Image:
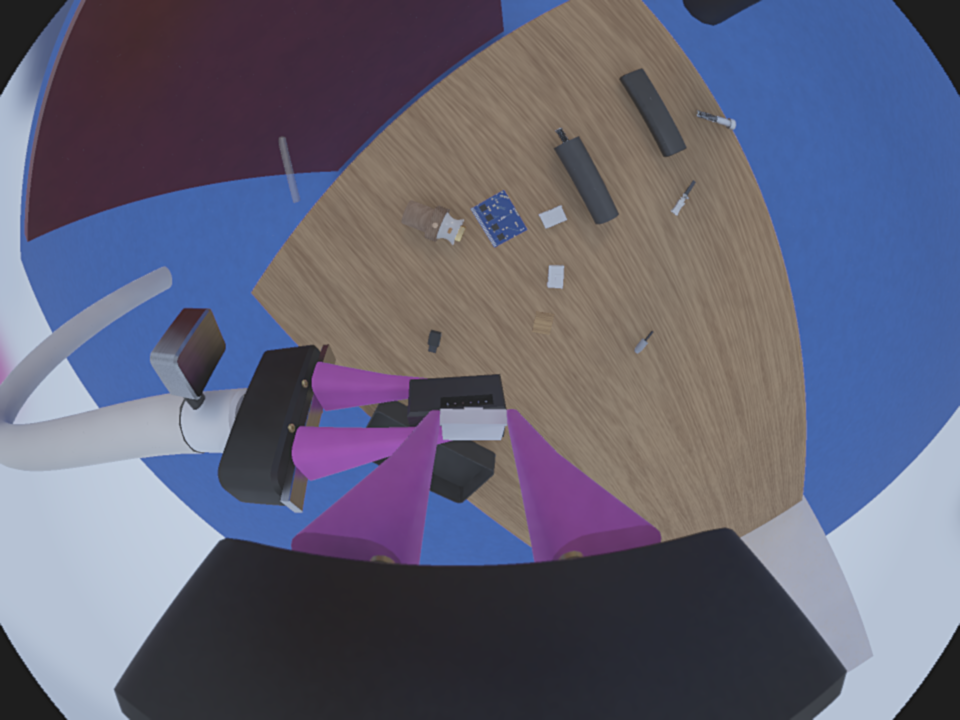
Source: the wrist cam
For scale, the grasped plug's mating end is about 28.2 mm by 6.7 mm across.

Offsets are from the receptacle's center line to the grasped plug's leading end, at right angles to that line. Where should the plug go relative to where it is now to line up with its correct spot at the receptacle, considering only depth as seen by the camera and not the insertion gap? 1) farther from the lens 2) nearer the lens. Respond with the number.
1
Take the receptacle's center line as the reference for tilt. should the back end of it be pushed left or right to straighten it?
left
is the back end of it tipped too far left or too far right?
right
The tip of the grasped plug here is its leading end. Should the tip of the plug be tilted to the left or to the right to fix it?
The tip should be tilted to the right.
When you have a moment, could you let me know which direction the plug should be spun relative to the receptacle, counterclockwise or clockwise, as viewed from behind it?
Counterclockwise
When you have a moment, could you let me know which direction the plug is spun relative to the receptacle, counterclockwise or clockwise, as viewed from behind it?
Clockwise
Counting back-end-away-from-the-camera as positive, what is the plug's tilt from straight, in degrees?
-8 degrees
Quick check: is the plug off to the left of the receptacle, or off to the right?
It's off to the right.
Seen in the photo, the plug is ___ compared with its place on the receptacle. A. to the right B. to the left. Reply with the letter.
A
